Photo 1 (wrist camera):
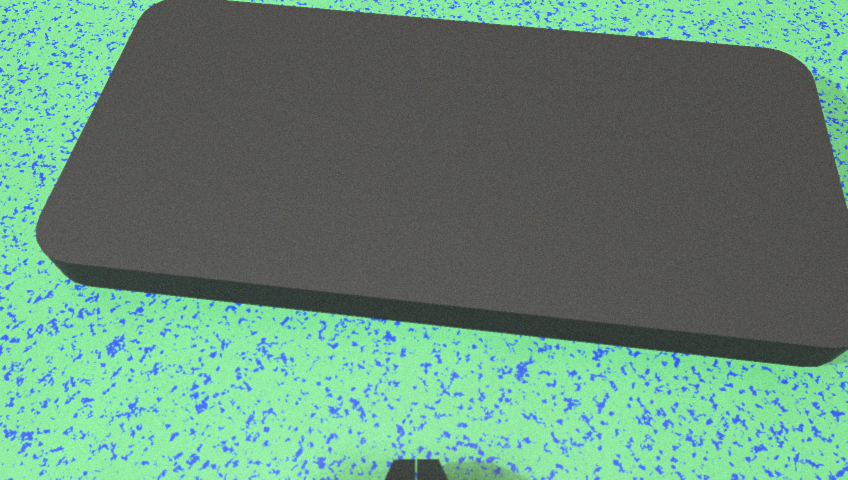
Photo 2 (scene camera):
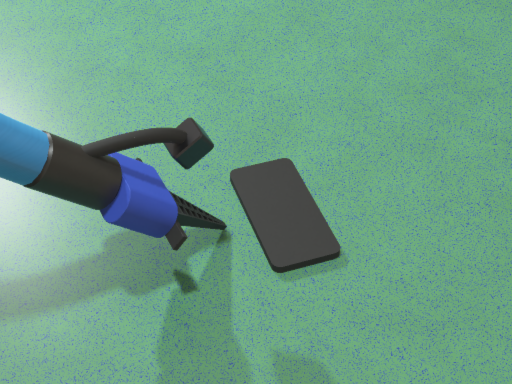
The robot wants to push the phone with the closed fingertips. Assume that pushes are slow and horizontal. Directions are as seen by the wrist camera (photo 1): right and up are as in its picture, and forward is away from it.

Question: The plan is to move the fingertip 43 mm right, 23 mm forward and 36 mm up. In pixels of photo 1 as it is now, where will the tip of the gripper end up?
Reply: (641, 244)

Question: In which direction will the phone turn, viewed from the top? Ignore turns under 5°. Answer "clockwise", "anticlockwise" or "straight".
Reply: anticlockwise
